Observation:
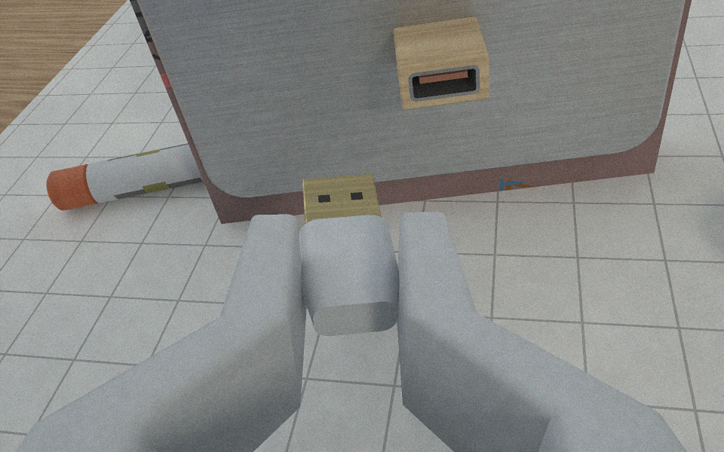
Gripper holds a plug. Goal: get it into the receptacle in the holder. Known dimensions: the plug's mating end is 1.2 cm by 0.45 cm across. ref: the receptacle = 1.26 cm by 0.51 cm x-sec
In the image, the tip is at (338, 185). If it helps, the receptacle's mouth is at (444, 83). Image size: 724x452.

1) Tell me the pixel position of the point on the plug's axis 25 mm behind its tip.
(352, 296)
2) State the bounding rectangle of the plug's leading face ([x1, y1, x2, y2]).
[301, 172, 372, 198]
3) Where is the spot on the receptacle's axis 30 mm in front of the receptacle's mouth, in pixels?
(463, 179)
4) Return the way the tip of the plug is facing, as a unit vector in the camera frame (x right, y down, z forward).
[-0.11, -0.68, 0.73]
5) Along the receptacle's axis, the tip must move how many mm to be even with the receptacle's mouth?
28 mm
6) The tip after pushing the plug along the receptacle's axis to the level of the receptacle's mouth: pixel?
(339, 96)
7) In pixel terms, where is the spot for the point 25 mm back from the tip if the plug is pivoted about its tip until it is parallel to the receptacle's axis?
(335, 298)
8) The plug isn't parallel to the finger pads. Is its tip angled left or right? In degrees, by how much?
left, 5.6°
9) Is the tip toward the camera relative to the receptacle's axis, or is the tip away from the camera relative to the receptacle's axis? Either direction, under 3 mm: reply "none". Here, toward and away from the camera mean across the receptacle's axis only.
none
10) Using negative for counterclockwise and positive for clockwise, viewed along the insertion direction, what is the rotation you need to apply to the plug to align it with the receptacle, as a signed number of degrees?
-7.8°
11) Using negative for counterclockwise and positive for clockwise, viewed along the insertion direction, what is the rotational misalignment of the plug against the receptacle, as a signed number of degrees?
+7.8°
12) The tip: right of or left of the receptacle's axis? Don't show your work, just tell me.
left
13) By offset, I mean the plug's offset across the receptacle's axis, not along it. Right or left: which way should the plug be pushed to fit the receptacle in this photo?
It should be pushed to the right.
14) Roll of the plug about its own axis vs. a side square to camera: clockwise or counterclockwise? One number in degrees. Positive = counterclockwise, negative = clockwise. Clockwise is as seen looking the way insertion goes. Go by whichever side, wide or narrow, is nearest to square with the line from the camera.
-3.8
